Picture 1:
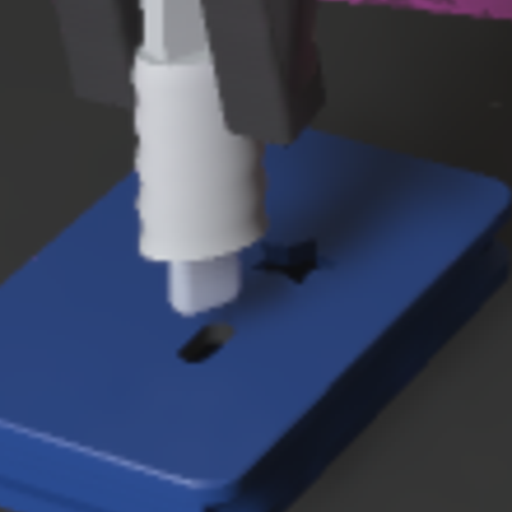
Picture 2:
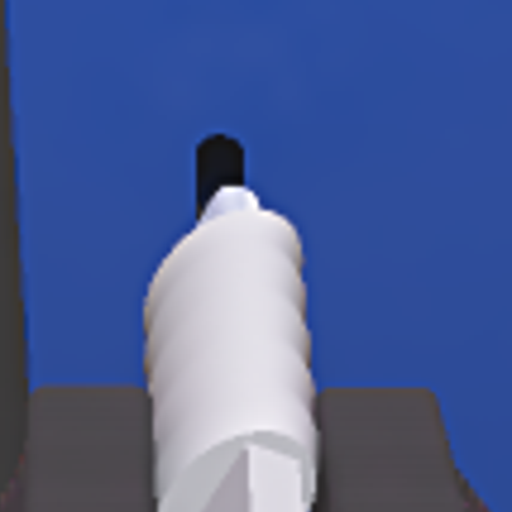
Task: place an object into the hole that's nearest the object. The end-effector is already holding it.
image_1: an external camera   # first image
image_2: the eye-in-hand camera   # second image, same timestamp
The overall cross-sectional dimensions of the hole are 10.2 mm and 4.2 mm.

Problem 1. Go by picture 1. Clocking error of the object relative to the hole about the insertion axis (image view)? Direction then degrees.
CW 26 deg
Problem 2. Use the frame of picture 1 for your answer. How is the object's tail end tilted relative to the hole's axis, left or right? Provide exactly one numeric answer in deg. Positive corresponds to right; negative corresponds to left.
-2
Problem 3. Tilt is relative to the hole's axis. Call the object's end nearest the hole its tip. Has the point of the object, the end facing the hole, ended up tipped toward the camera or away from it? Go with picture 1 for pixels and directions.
Toward the camera
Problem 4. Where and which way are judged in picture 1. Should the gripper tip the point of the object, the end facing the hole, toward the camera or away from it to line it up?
Away from it
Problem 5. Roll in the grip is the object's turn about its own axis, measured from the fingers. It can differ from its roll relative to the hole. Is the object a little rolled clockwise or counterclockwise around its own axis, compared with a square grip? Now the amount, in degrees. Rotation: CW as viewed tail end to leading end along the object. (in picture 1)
Clockwise, 24°
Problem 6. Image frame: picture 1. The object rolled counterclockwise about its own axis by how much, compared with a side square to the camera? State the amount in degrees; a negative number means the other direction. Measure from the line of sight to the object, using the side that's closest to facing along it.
34
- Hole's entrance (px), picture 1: [206, 342]
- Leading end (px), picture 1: [206, 301]
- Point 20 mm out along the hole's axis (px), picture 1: [206, 201]
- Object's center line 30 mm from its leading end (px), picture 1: [199, 79]
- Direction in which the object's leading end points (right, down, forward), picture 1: [0.06, 0.93, 0.37]
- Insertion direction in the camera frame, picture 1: [0.03, 0.91, 0.42]
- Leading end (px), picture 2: [218, 225]
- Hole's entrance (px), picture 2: [220, 185]
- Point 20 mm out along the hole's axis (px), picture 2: [214, 328]
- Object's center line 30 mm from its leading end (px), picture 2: [231, 466]
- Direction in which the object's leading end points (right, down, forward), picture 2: [0.02, -0.66, 0.75]
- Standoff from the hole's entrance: 5.9 mm
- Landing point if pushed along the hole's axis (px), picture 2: [220, 185]
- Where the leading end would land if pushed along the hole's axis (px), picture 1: [205, 342]
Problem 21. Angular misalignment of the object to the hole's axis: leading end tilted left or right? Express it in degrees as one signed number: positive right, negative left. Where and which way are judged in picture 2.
-3
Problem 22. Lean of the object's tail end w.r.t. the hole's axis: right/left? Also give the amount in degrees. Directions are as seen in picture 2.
Right, 3°
